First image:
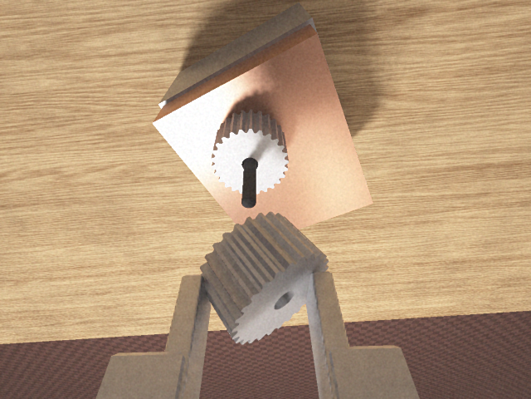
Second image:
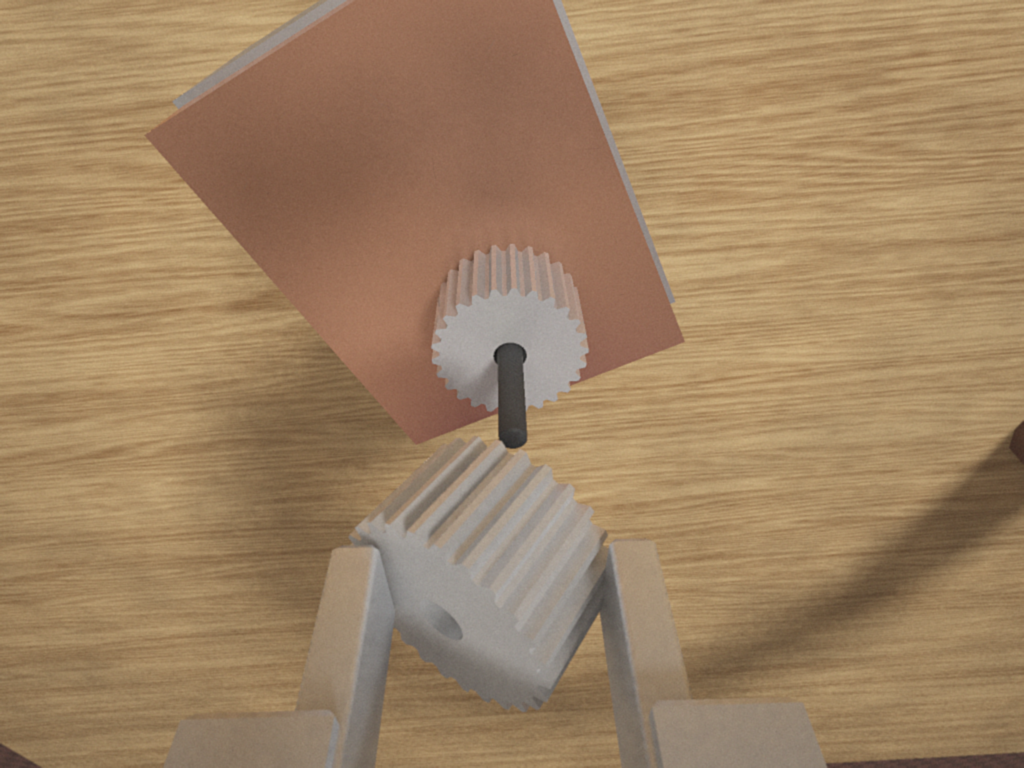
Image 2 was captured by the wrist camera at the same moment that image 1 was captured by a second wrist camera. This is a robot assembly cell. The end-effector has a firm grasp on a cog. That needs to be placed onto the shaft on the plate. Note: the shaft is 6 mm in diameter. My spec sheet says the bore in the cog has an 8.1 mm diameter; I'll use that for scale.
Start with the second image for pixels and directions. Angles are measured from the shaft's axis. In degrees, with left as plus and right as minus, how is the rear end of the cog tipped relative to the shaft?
+34.5°
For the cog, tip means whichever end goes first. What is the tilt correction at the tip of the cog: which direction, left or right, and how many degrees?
Left, 34.5°
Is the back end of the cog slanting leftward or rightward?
It slants leftward.
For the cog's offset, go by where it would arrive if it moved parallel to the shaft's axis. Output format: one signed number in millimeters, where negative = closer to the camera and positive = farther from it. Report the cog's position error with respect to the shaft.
-3.2
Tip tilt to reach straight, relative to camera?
2.9° toward the camera.
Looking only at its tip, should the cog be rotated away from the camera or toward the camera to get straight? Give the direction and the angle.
Toward the camera, 2.9°
